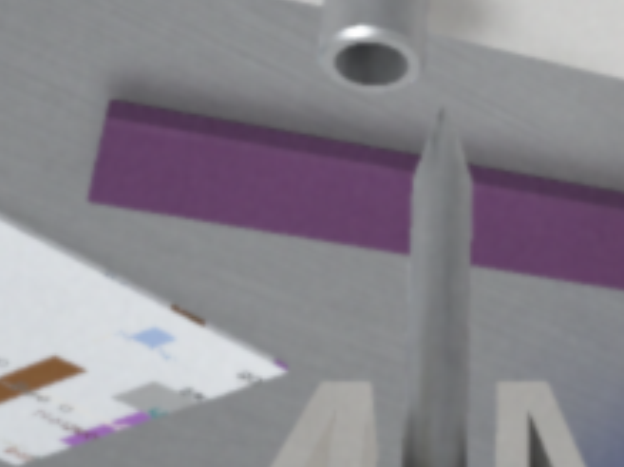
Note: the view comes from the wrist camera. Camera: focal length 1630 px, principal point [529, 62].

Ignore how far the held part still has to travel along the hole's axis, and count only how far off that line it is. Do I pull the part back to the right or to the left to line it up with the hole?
left

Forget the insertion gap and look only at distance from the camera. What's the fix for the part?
Move it toward the camera.
